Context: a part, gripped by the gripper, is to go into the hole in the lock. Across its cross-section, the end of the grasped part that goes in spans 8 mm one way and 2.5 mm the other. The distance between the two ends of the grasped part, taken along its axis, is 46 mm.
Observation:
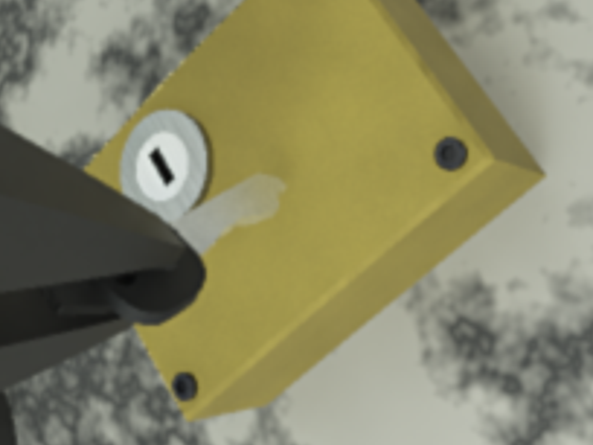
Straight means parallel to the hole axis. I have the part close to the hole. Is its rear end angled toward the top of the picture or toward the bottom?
Bottom

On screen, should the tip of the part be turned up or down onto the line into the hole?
down

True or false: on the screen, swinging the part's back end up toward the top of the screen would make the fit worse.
False

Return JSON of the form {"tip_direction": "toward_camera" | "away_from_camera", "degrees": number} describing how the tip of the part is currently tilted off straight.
{"tip_direction": "toward_camera", "degrees": 3}

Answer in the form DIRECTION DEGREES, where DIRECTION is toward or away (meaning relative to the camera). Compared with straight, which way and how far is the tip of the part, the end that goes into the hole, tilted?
toward 3

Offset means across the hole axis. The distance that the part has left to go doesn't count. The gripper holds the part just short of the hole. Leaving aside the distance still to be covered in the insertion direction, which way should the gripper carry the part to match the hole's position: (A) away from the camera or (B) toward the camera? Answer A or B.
A

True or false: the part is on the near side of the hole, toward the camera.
True

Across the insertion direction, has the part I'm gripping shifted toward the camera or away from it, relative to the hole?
It has shifted toward the camera.
